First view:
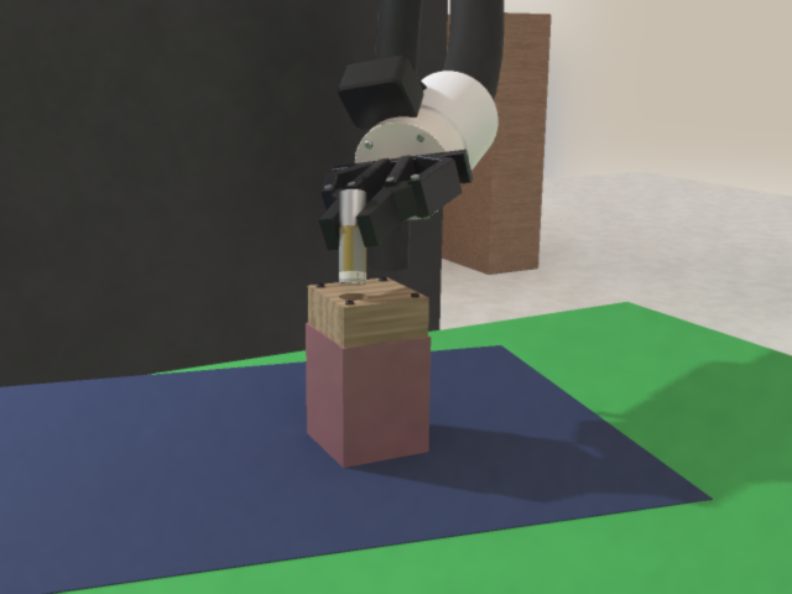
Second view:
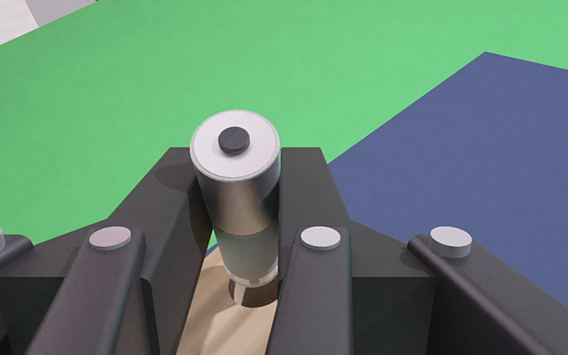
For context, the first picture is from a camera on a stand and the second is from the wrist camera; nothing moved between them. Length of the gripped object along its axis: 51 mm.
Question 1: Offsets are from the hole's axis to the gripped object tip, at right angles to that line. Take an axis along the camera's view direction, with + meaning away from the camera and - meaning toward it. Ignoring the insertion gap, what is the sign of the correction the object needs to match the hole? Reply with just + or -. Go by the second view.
-
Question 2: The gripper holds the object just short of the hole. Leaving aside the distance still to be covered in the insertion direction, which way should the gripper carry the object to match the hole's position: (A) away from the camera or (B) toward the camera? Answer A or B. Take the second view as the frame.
B
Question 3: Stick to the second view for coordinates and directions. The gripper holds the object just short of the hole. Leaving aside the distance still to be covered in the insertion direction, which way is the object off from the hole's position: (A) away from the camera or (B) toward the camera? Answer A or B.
A
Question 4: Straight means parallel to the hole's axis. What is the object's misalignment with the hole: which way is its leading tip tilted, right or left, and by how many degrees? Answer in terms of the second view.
Left, 3 degrees
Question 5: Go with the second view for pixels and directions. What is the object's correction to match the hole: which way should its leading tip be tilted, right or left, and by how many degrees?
Right, 3 degrees
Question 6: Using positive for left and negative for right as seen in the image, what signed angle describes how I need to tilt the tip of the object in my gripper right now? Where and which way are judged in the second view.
-3°
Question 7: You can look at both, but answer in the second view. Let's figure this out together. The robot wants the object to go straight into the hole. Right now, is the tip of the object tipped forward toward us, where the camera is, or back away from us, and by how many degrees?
Back away from us, 21 degrees.
